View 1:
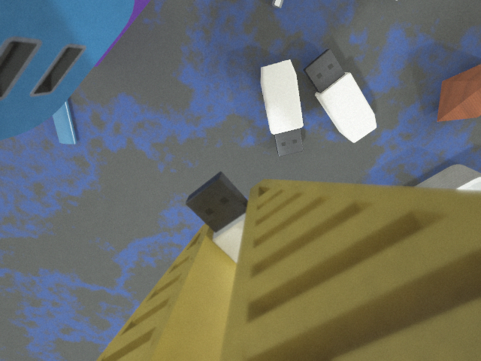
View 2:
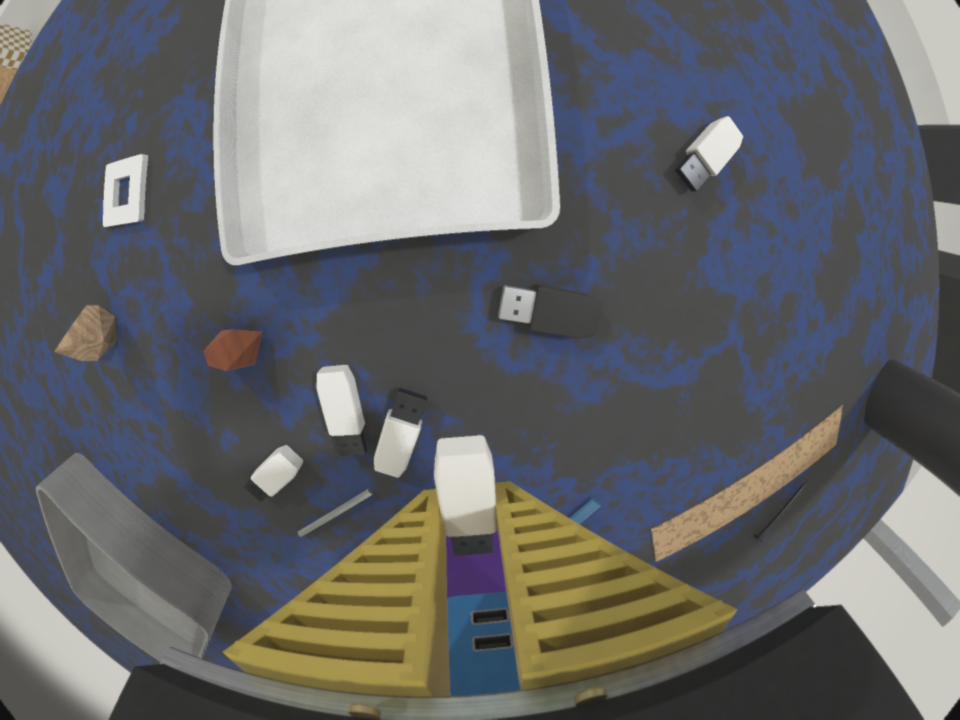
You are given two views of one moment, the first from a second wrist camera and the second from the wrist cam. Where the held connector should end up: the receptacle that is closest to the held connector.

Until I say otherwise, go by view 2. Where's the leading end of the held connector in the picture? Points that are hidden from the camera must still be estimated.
(473, 549)

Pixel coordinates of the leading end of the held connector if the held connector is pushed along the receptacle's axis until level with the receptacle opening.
(483, 609)

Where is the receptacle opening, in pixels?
(489, 616)

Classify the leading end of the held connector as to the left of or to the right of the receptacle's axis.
Left

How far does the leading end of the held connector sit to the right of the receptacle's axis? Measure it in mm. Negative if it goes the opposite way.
-2

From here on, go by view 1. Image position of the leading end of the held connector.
(202, 187)

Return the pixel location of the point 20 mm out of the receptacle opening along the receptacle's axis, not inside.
(138, 146)

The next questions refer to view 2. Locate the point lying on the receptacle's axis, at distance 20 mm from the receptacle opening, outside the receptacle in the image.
(485, 588)

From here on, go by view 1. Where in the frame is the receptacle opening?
(58, 71)

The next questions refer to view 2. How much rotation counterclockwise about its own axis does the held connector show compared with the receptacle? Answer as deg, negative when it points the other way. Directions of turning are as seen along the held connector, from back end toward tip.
0.0

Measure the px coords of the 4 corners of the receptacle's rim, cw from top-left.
(472, 612), (506, 609), (507, 619), (473, 623)

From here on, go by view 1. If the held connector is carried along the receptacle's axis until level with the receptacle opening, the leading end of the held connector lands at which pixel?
(75, 62)

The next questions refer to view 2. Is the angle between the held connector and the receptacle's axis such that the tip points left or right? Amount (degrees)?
1.0 deg left

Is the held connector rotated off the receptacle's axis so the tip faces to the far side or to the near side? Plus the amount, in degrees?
1.5 deg to the far side

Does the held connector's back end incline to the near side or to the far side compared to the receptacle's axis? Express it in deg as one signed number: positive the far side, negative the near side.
-1.5

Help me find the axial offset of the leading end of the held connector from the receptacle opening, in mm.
38

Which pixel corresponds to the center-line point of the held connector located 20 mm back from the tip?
(468, 504)

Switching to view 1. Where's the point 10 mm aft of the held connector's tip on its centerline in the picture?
(227, 212)

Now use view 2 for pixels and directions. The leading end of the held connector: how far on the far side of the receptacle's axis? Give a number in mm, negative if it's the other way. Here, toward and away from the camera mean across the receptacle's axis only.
3

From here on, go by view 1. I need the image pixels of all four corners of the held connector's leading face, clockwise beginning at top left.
(188, 195), (221, 170), (219, 177), (184, 203)
